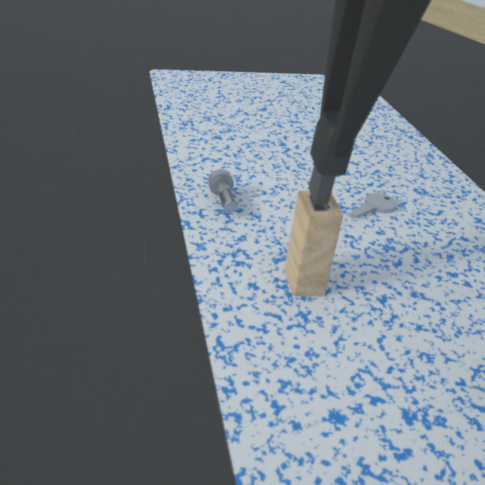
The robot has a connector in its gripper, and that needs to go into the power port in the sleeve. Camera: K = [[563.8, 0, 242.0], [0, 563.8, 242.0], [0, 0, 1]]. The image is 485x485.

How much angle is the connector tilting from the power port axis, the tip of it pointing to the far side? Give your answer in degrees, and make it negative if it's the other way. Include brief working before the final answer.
If it were straight, the connector would be seen about 61° from end-on
It's seen about 55° from end-on
Its upper end leans 61 - 55 = 6° to the near side, so its tip points to the far side
Final answer: 6
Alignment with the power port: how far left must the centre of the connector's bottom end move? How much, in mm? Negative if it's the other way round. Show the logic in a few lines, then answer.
Tip at (318, 197), power port at (320, 202)
Gap along the axis ≈ 2.8 mm
Pushed straight in, it lands at (317, 202)
Its miss has a component of 2.6 px left
Scale that way ≈ 2.23 px/mm
Offset = 2.6 / 2.23 = 1.2 mm
Final answer: -1.2
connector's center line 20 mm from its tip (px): (328, 159)
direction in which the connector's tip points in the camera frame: [-0.12, 0.75, 0.65]
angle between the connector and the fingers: 9°
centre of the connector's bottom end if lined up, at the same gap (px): (321, 197)
